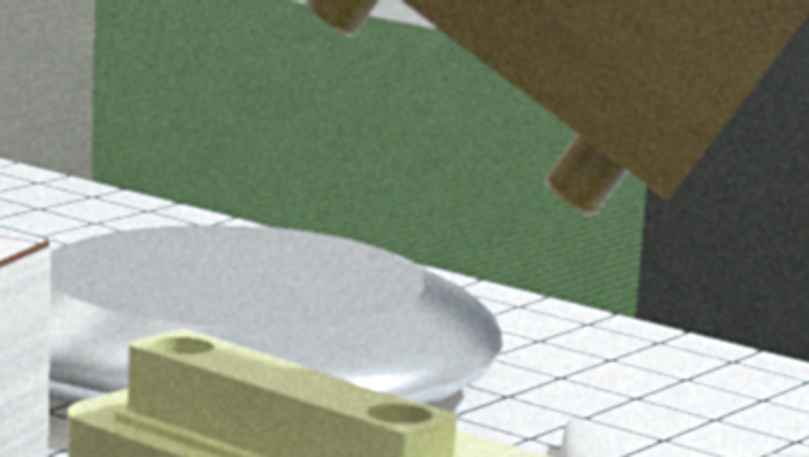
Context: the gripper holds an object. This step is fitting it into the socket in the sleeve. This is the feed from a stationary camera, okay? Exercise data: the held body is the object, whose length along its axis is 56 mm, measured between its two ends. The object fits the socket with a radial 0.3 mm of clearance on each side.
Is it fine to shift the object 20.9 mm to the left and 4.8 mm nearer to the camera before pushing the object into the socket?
No. Swing the object's top 32° to the left, pivoting on its lower end. Turn it 30° clockwise, as seen from its top. Then make that move, and slide it straight in.
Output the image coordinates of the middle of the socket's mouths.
[288, 378]
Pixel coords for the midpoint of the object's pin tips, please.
[448, 109]
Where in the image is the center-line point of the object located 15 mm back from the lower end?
[510, 23]
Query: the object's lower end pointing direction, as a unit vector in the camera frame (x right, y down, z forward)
[-0.58, 0.78, 0.25]
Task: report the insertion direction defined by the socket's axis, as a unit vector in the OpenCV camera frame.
[-0.05, 0.94, 0.33]
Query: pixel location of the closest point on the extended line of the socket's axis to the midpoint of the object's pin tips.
[300, 108]
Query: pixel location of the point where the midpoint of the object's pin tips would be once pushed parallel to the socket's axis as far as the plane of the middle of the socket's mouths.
[431, 376]
